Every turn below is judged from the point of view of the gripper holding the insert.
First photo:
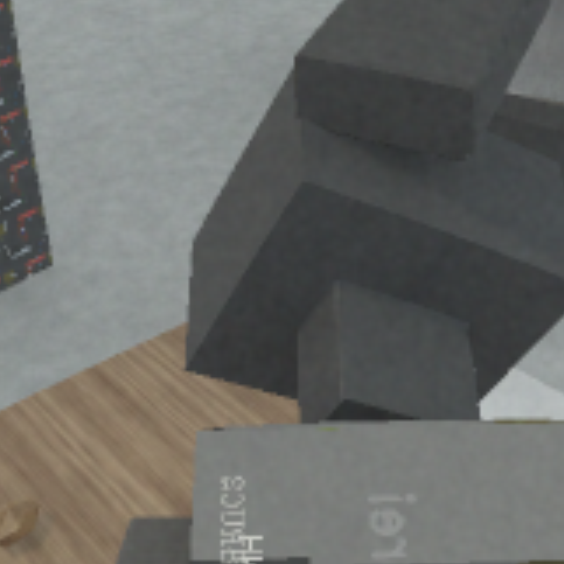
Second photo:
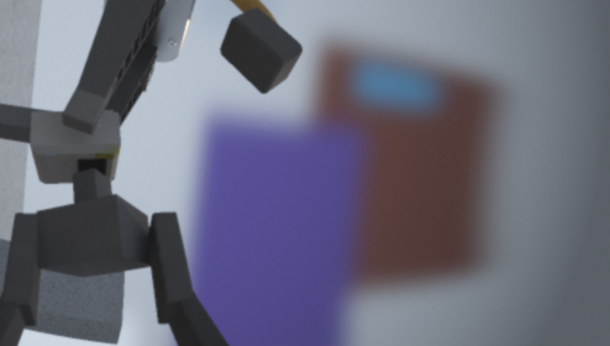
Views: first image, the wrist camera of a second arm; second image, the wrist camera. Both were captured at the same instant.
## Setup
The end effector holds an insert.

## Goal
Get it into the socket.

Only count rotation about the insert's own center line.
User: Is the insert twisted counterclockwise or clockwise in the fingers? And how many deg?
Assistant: Counterclockwise, 27 deg
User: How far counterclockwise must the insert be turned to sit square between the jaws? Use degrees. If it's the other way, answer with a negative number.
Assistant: -27
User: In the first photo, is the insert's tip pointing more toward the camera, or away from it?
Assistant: Toward
